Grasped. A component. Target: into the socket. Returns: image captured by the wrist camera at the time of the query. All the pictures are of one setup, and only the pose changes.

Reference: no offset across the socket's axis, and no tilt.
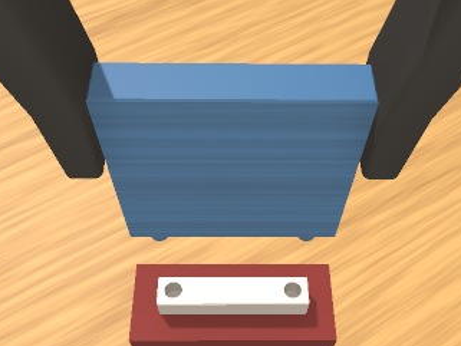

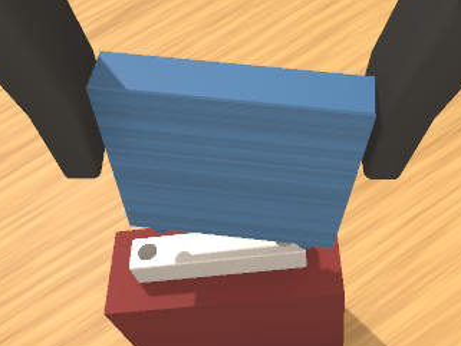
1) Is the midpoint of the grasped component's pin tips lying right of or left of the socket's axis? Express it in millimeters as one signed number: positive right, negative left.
6.4

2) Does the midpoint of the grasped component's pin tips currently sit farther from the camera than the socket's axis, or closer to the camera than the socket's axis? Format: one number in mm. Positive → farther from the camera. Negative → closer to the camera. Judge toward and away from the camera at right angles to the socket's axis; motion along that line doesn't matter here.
-2.1

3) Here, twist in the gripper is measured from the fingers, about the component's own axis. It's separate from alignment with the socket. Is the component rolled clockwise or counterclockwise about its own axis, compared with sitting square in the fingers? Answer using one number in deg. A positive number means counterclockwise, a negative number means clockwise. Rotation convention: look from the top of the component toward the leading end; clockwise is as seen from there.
-7

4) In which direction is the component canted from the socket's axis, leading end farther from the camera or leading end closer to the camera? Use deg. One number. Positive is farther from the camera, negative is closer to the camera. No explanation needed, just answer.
5

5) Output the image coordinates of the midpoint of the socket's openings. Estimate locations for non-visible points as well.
(214, 244)

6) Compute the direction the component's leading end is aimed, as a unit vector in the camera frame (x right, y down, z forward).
[-0.01, 0.46, 0.89]

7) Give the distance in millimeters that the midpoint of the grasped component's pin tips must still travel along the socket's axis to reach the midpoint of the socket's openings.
4.7 mm

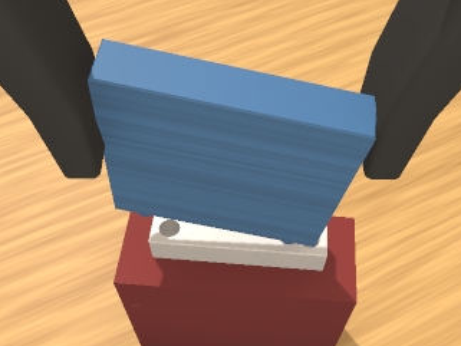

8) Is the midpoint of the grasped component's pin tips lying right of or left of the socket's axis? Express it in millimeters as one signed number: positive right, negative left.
-6.8

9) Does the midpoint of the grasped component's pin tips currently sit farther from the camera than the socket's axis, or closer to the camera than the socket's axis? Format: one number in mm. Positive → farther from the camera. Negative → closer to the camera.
0.5

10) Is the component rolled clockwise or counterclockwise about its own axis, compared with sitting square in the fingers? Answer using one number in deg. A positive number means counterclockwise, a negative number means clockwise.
-9

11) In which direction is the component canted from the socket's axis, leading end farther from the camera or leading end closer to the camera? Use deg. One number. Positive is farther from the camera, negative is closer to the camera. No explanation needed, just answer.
6

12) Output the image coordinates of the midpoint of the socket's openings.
(239, 233)

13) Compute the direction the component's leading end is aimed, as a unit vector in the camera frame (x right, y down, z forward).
[-0.12, 0.37, 0.92]

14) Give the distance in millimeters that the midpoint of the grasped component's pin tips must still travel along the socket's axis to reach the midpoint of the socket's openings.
4.7 mm

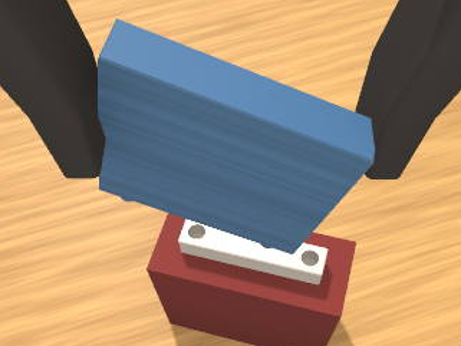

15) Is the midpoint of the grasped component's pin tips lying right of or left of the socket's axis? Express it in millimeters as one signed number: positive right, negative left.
-17.4

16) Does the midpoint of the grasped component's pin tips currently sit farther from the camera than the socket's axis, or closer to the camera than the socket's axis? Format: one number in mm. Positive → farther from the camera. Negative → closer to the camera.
-8.4

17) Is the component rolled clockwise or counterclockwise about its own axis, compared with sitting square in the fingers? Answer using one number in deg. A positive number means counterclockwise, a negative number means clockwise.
-14

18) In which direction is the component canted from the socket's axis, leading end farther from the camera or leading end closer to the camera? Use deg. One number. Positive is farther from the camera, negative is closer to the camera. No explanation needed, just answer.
4

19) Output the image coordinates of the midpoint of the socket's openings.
(252, 244)

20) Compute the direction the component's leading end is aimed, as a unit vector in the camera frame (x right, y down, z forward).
[-0.26, 0.33, 0.91]

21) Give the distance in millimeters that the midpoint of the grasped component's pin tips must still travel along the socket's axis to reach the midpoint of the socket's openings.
34.7 mm
